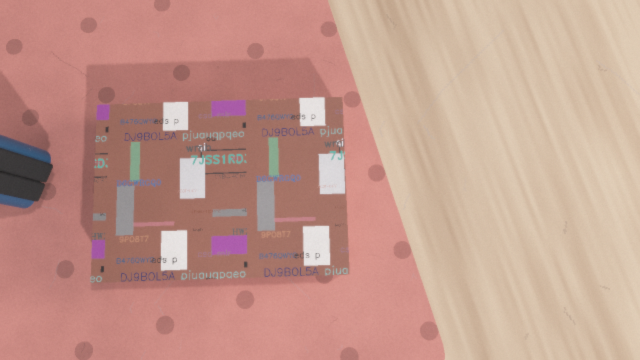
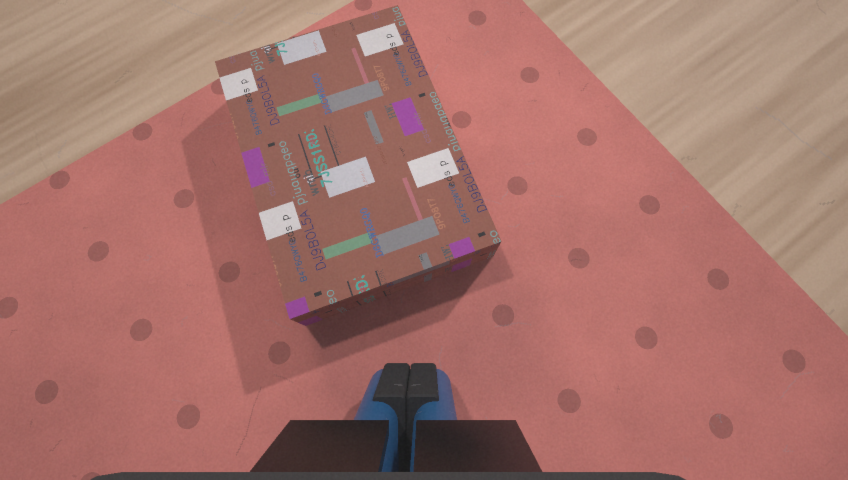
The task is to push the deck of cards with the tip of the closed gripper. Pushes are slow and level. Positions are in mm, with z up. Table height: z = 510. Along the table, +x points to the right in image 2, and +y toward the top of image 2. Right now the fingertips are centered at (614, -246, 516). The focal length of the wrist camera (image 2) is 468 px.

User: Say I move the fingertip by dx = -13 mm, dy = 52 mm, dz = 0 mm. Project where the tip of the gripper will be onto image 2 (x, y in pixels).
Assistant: (371, 239)

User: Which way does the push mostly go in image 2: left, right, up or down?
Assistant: up

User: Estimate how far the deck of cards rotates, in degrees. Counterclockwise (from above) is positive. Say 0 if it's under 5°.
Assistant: 0
